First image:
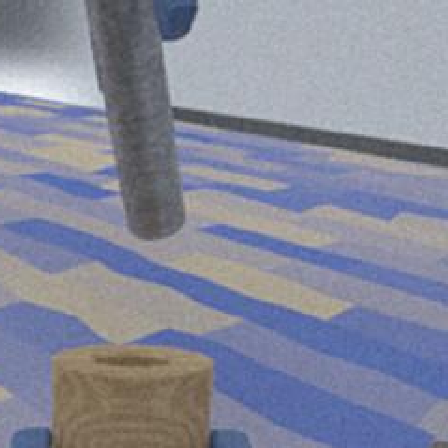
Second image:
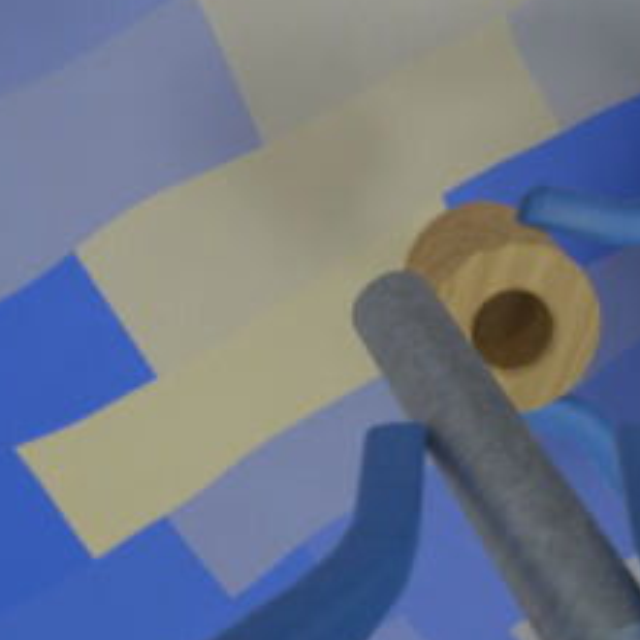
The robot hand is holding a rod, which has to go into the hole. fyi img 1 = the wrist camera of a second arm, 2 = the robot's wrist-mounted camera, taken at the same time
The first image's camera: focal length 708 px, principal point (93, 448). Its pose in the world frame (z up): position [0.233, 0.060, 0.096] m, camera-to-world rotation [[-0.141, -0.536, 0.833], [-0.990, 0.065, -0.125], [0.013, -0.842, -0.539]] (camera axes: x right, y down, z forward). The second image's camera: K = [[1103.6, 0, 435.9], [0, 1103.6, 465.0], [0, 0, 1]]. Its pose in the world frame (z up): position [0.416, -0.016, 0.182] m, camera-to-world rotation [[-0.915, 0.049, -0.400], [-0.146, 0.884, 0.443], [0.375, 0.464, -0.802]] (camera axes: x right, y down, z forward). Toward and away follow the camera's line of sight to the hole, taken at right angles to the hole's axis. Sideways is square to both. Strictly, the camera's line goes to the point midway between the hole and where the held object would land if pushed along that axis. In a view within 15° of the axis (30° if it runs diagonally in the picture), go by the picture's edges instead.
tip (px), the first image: (158, 230)
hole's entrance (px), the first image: (132, 358)
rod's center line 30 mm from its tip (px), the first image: (129, 55)
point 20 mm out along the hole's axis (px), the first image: (136, 232)
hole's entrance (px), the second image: (513, 332)
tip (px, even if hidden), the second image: (389, 302)
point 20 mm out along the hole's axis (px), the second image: (544, 380)
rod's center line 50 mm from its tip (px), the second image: (575, 590)
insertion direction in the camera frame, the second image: [-0.14, -0.43, 0.89]
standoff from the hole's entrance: 19.9 mm
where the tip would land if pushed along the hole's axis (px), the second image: (374, 261)
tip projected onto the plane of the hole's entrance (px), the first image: (153, 336)
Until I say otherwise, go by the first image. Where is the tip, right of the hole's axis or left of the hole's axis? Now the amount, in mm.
right, 3.6 mm
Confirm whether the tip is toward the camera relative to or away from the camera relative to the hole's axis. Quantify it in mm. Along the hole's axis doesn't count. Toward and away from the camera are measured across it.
away, 23.3 mm
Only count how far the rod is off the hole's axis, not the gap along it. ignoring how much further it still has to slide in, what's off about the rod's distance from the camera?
it's too far
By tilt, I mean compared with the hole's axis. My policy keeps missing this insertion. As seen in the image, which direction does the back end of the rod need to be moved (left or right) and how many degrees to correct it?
Right, 12 degrees
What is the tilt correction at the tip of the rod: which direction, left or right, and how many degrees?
Left, 12°
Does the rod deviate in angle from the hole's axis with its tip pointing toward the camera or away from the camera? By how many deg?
away, 21°
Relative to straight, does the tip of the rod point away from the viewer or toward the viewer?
away
